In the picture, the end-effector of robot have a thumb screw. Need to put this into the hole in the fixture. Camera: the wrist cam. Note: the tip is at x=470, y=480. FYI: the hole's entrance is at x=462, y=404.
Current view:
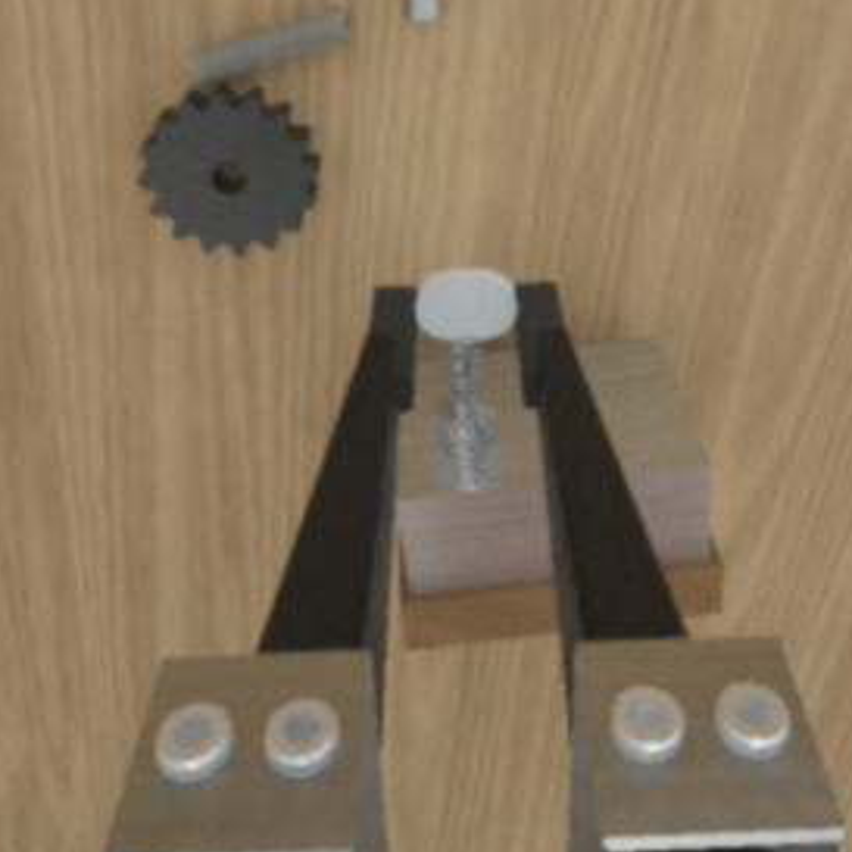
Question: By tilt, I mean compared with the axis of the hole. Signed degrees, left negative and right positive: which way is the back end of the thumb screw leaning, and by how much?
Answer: +4°
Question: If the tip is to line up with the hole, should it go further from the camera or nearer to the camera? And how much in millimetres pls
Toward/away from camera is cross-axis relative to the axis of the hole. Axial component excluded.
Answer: 25 mm further
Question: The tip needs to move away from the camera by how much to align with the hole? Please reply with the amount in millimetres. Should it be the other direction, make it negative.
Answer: 25
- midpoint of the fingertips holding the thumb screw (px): x=466, y=301
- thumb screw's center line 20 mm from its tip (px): x=467, y=388
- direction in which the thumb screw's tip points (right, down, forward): [0.01, 0.90, 0.44]
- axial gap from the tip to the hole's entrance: 3 mm
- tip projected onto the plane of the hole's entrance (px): x=471, y=492
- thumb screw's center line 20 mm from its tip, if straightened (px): x=459, y=389
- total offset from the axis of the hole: 25 mm
